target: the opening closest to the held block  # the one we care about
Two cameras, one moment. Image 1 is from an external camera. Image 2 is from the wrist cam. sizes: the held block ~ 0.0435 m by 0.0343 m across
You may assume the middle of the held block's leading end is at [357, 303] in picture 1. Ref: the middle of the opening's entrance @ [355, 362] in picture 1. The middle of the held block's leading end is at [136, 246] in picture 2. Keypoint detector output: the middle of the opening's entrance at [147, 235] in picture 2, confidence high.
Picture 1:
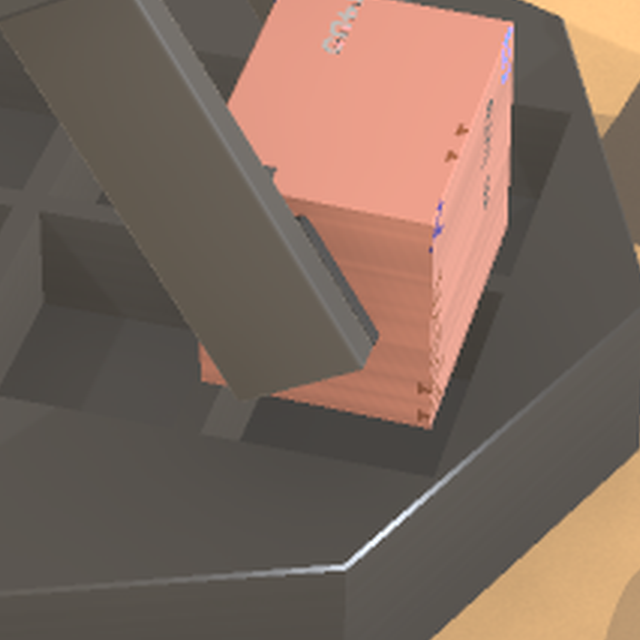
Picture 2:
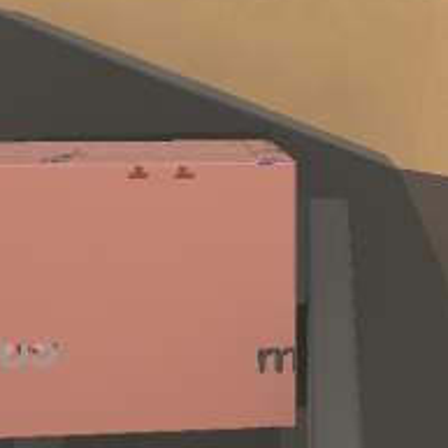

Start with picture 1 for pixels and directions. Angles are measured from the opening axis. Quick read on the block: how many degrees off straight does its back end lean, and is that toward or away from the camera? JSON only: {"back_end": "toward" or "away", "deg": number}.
{"back_end": "toward", "deg": 6}
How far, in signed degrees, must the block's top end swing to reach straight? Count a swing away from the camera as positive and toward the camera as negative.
+6°
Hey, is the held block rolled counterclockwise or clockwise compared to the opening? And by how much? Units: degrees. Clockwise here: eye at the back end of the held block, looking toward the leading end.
1° clockwise
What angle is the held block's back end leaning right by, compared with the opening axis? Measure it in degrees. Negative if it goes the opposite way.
-1
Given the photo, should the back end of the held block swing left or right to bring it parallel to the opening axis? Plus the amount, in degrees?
1° right
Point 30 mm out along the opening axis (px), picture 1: [359, 201]
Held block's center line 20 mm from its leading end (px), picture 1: [356, 204]
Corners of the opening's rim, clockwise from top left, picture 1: [282, 254], [503, 293], [433, 477], [200, 433]
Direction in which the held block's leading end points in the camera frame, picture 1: [0.02, 0.70, 0.72]
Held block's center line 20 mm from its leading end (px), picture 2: [129, 270]
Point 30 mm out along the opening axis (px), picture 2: [117, 270]
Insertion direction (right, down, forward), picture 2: [0.00, -0.22, 0.98]
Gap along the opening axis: 1.11 cm
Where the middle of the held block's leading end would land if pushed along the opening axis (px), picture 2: [146, 235]
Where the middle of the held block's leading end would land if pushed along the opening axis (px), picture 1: [355, 361]
